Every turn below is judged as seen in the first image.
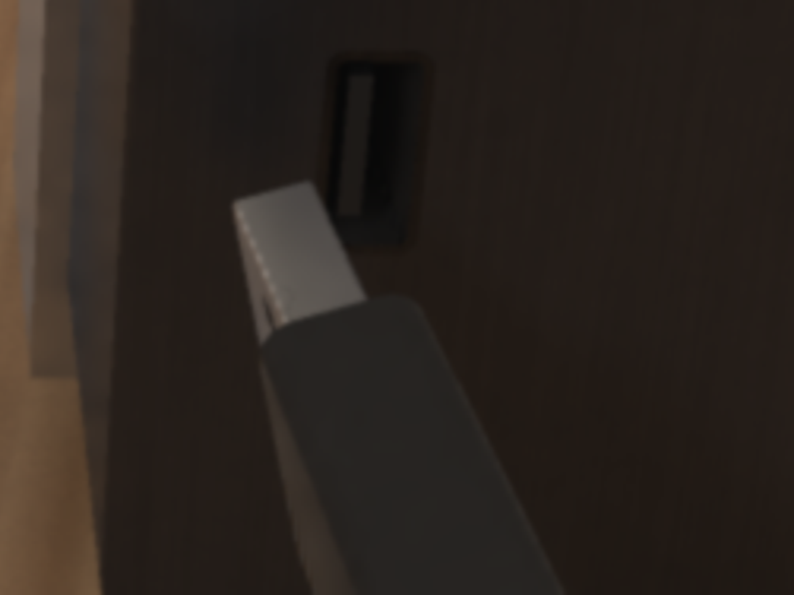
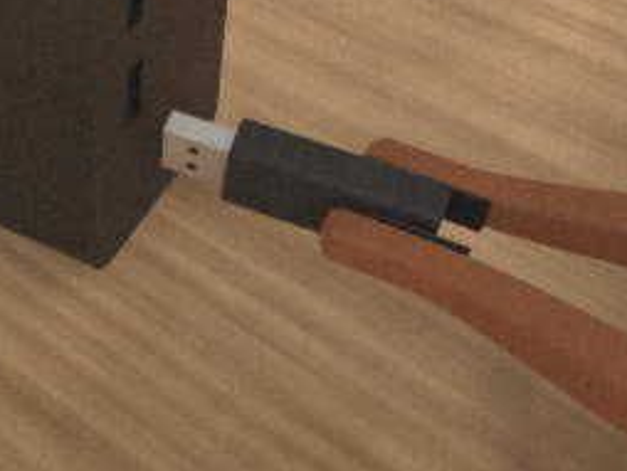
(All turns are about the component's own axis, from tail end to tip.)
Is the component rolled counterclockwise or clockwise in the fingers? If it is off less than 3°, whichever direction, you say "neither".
Counterclockwise
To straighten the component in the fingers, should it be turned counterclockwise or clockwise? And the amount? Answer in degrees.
Clockwise, 13.3°
